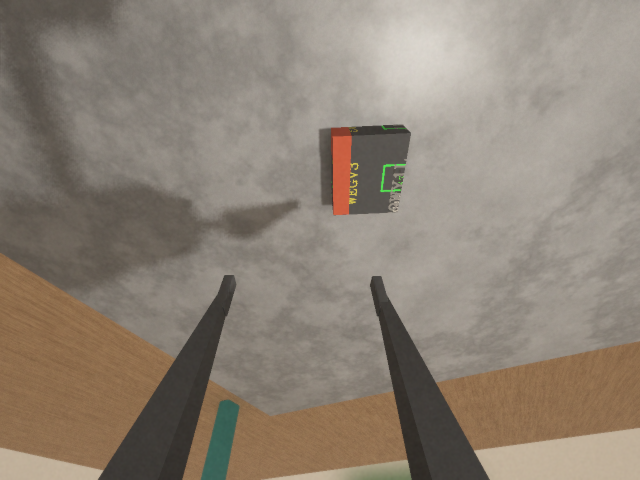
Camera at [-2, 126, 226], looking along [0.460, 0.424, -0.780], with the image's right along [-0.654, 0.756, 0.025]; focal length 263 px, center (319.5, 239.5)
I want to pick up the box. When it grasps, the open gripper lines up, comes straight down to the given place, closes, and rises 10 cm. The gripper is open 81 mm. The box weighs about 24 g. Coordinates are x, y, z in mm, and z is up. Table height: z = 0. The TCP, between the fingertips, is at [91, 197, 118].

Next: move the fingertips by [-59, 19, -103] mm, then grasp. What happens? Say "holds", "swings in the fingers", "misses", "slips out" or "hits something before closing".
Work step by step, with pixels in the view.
Open fingertips: [319, 159] and [416, 161]
Their height above the table: 15 mm
Way in: clear.
The fingers overlap it by 8 mm from their tips.
Width at the pads: 59 mm
Once gripped, the pads press on it head-on.
Weight: about 24 g
Center of mass: [366, 172], 12 mm horizontally from the middle of where it's gripped
The pads can hold that.
Answer: holds

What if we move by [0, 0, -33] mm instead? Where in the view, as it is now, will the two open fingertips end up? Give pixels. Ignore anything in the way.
[246, 244] and [362, 245]

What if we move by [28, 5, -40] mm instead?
[234, 263] and [339, 264]
